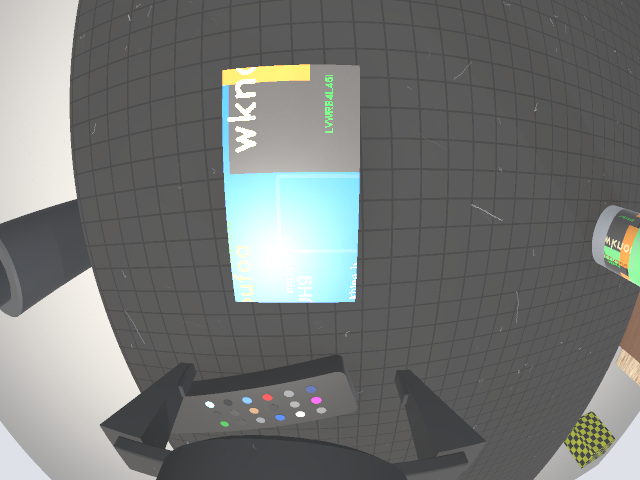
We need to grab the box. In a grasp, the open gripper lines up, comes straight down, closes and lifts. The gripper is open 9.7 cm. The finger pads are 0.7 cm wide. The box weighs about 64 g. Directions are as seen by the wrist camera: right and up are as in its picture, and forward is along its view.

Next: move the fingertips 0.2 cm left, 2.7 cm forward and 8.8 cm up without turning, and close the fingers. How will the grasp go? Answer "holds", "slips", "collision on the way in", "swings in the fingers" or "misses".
holds

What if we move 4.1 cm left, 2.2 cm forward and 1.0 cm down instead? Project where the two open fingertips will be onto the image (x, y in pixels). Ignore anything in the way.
[152, 360] and [311, 375]

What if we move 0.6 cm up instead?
[193, 356] and [396, 362]

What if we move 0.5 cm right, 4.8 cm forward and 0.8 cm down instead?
[232, 350] and [384, 353]

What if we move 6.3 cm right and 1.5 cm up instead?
[324, 346] and [507, 334]

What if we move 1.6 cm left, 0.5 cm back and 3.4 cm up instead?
[155, 302] and [367, 312]

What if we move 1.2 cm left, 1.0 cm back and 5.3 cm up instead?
[154, 262] and [378, 268]
